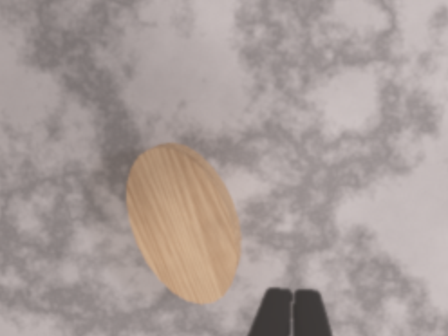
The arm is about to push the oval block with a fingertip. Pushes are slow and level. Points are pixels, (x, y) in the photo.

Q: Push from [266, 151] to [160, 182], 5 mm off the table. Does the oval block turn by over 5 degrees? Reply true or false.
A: true

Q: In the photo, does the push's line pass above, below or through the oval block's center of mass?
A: Above it

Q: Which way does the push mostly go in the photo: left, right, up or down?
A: left
